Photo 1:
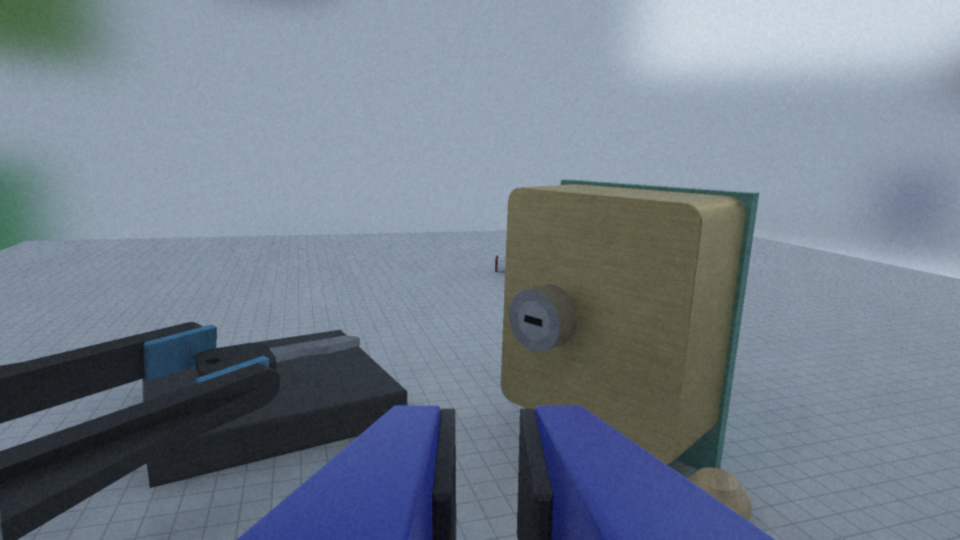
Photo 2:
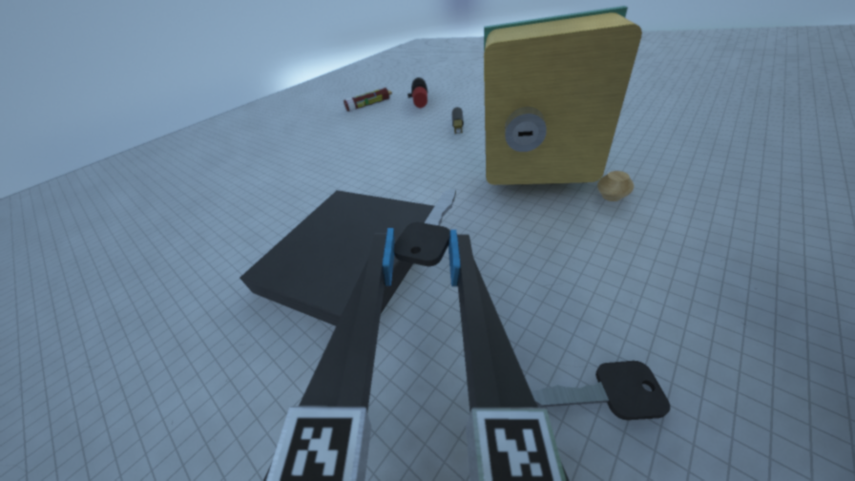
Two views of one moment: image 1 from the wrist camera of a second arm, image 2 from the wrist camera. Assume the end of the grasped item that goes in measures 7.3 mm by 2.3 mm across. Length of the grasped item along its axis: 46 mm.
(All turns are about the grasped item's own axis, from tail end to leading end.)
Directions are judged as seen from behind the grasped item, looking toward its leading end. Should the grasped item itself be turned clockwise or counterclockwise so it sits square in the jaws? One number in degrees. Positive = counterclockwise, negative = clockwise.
-10
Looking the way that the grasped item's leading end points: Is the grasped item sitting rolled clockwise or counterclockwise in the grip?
counterclockwise
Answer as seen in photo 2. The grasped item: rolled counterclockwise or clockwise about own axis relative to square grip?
counterclockwise
